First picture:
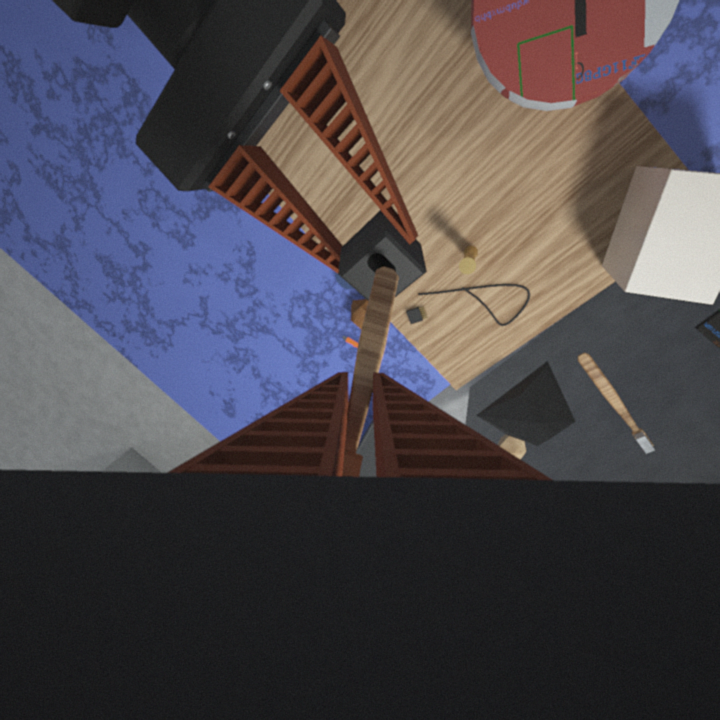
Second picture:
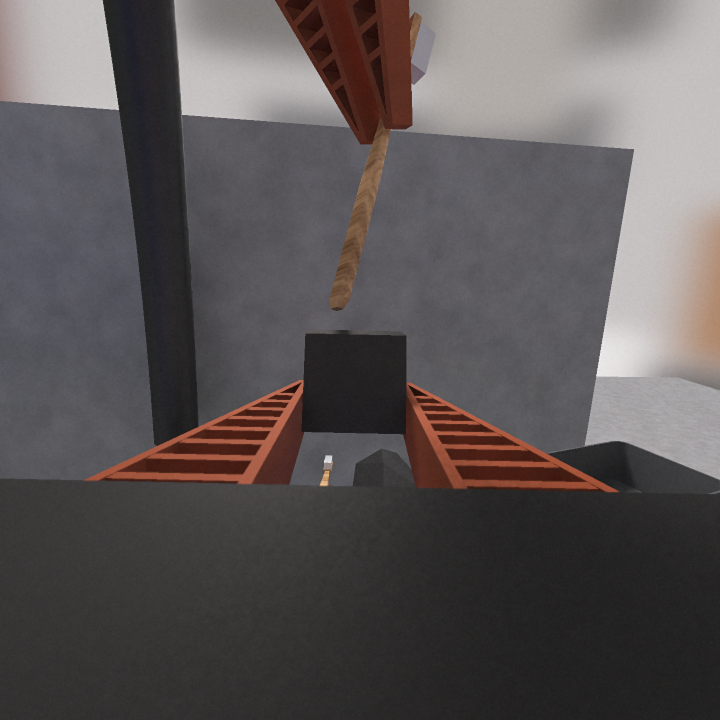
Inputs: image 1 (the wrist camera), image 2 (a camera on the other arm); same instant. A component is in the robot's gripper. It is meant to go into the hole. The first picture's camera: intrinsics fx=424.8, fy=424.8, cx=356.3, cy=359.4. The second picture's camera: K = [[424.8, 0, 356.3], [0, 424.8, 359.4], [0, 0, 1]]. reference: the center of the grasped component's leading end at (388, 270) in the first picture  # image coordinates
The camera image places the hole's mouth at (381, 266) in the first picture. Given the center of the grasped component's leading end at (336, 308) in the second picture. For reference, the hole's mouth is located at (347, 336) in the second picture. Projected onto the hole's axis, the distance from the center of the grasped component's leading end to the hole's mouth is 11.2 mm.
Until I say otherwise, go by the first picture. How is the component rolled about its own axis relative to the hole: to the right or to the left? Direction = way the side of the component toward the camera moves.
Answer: left
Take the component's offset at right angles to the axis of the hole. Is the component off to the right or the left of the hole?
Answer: It's off to the right.
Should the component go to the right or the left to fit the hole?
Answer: It should go to the left.
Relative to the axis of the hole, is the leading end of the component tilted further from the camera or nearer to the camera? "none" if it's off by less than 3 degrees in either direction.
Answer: nearer
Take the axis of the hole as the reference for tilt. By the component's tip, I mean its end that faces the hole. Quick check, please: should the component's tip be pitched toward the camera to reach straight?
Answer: No
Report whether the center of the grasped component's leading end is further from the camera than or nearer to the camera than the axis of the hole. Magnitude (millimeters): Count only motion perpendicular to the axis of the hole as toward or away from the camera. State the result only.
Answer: nearer, 3 mm
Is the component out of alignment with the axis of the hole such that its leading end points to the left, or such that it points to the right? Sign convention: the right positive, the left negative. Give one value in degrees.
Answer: 10
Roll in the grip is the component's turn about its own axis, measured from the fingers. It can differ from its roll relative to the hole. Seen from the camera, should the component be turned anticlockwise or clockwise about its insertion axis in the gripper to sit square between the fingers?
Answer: Anticlockwise
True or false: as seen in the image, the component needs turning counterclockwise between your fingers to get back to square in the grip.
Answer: True
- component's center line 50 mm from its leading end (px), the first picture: (373, 335)
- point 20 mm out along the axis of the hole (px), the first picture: (382, 284)
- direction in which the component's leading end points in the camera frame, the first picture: [0.18, -0.74, 0.64]
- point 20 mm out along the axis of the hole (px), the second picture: (348, 288)
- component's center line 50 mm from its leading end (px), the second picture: (365, 198)
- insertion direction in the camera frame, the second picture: [-0.02, 0.99, -0.14]
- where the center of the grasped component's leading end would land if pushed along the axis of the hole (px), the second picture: (335, 335)
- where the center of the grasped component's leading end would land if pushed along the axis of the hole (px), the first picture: (387, 260)
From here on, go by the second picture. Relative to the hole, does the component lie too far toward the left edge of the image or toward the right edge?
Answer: It lies too far toward the left edge.
